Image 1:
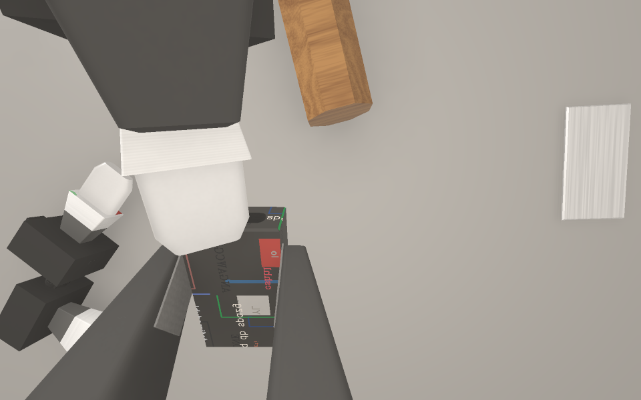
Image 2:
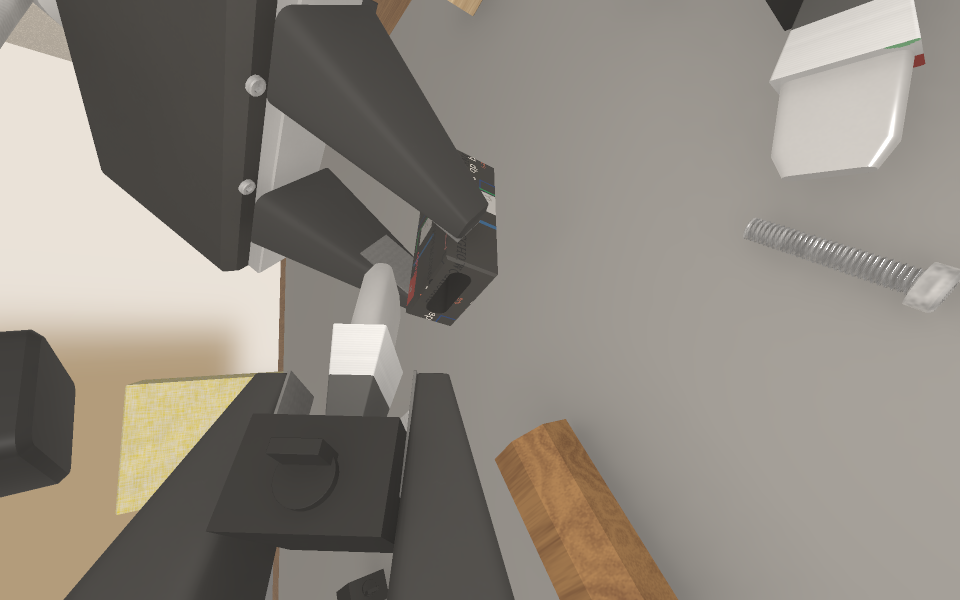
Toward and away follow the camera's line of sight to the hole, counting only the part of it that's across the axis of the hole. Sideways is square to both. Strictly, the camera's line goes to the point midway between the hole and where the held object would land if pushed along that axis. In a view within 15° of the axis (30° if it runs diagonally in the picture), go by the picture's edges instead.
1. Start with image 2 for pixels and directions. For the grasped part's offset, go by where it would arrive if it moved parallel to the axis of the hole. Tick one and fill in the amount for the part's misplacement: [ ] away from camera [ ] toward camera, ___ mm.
Toward camera, 5.3 mm
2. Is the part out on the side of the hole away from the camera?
No
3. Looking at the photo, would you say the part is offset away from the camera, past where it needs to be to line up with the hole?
No
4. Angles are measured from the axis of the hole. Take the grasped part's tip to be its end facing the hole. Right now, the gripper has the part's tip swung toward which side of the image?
Right
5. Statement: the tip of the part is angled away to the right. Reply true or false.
true
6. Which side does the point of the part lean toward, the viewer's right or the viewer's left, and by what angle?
The viewer's right, 2°
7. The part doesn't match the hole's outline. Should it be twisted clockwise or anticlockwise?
clockwise
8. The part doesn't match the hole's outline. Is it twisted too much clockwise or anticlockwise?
anticlockwise
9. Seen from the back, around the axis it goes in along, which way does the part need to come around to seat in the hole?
Clockwise
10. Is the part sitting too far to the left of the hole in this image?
Yes
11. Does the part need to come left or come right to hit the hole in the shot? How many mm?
Right, 16.9 mm
